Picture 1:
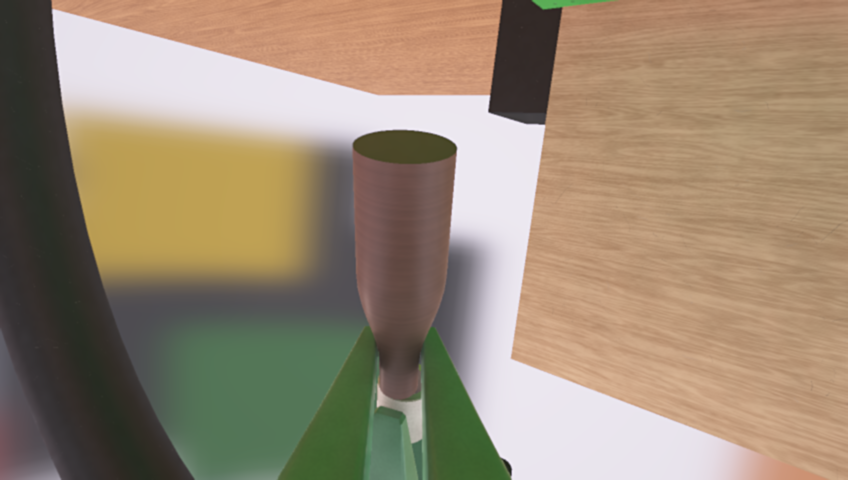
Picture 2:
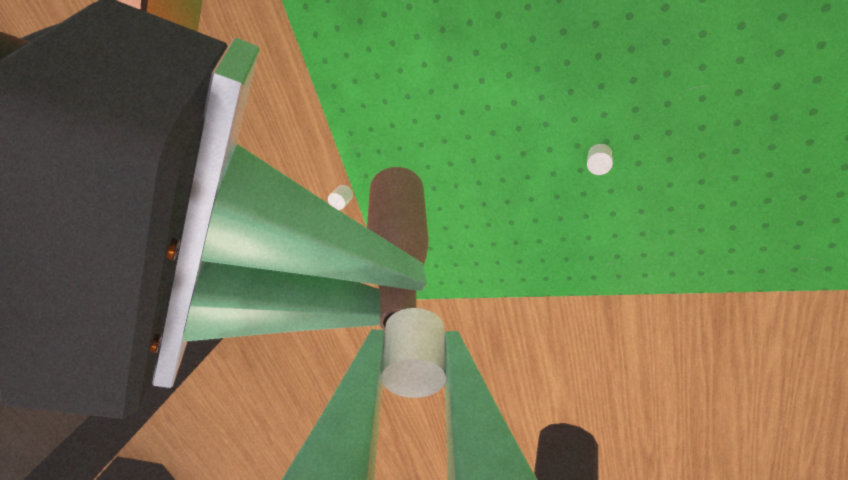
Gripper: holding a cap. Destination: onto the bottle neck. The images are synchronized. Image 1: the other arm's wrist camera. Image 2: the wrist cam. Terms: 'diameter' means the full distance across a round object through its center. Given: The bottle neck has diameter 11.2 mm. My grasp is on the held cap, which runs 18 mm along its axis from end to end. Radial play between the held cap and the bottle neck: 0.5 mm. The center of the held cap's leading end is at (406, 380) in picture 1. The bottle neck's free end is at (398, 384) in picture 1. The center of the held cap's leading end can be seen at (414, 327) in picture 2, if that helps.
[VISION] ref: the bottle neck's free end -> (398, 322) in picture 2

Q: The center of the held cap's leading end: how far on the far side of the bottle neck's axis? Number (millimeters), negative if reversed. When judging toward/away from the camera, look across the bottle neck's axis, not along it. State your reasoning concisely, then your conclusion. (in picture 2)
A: Picture 2: leading end at (414, 327), bottle neck at (398, 322)
Picture 1: leading end at (406, 380), bottle neck at (398, 384)
Let g be the gap along the axis, d the offset away from picture 2's camera, and s the offset to the right in picture 2
s ≈ 4.8 mm
In picture 2 it looks 1.6 mm out along the axis: 0.75 g + 0.66 d - 0.01 s = 1.6
In picture 1 it looks -1.4 mm out along the axis: 0.68 g - 0.31 d - 0.66 s = -1.4
Solving: g = 2.5 mm, d = -0.3 mm
Answer: -0.3
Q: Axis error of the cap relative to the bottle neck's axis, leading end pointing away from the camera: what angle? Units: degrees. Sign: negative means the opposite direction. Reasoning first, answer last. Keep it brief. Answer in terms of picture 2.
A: If it were straight, the cap would be seen about 49° from end-on
It's seen about 49° from end-on
Its rear end leans 49 - 49 = 0°
Answer: 0
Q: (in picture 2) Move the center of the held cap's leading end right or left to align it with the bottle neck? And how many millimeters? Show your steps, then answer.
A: Leading end at (414, 327), bottle neck at (398, 322)
Gap along the axis ≈ 2.4 mm
Pushed straight on, it lands at (414, 321)
Its miss has a component of 16.0 px right
Scale that way ≈ 3.37 px/mm
Offset = 16.0 / 3.37 = 4.7 mm
Answer: left, 4.7 mm
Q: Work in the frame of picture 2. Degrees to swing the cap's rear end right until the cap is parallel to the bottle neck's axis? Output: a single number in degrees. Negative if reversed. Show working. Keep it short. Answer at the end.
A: Leading end at (414, 327)
10 mm back along its center line: (414, 355)
If it were straight, that would be at (416, 355)
The difference has a component of 2.0 px left
At about 3.62 px/mm, that's 2.0 / 3.62 = 0.6 mm
Its rear end leans asin(0.6 / 10) = 3° that way, so its leading end points right
Answer: 3
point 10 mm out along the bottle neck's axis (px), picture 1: (397, 408)
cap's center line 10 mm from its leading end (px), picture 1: (404, 404)
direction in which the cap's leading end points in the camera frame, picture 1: [0.07, -0.89, -0.45]
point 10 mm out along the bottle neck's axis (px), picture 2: (398, 349)
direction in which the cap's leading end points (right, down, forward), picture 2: [0.00, -0.62, 0.78]
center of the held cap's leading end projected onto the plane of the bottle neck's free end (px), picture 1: (406, 374)
